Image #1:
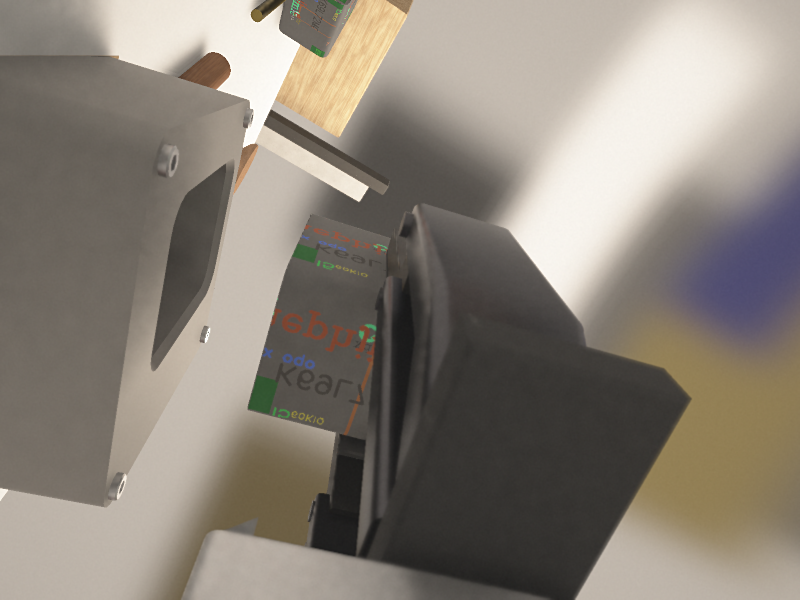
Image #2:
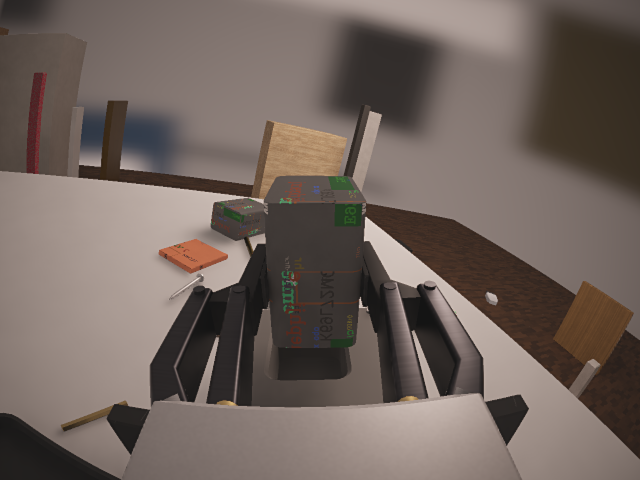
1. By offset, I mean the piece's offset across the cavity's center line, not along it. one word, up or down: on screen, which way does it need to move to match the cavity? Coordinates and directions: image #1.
up

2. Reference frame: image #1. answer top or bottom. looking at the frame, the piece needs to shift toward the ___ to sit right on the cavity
top

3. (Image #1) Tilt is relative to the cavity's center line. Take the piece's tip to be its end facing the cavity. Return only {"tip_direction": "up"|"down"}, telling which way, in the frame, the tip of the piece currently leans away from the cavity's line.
{"tip_direction": "up"}

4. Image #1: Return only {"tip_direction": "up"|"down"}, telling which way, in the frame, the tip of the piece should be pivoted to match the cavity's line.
{"tip_direction": "down"}

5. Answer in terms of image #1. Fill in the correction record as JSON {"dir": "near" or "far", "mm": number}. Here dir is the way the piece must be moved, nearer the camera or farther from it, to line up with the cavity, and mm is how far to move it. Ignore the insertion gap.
{"dir": "far", "mm": 6}
